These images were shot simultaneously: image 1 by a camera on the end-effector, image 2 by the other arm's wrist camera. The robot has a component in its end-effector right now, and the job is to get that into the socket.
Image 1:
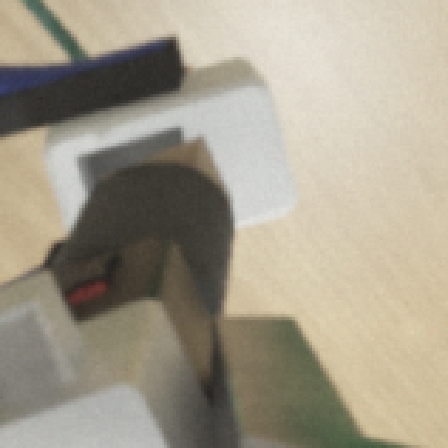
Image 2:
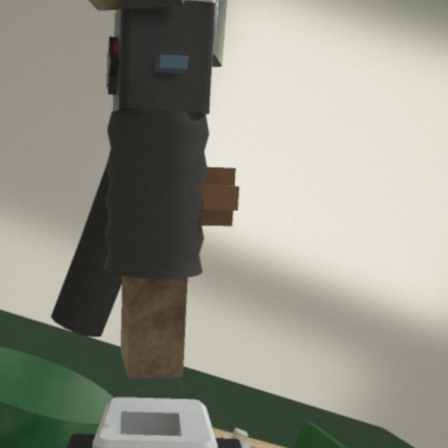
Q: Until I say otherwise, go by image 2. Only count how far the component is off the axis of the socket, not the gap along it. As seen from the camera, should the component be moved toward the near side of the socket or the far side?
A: near

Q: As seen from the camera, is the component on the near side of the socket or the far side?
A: far

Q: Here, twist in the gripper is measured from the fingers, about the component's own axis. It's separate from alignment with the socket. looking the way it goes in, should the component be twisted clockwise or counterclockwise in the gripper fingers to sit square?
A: clockwise

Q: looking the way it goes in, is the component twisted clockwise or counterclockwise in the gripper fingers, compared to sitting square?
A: counterclockwise

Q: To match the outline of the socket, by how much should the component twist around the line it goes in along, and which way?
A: Clockwise, 8.8°.

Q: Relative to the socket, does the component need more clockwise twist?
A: Yes.

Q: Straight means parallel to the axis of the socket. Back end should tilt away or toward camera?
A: away

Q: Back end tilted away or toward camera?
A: toward
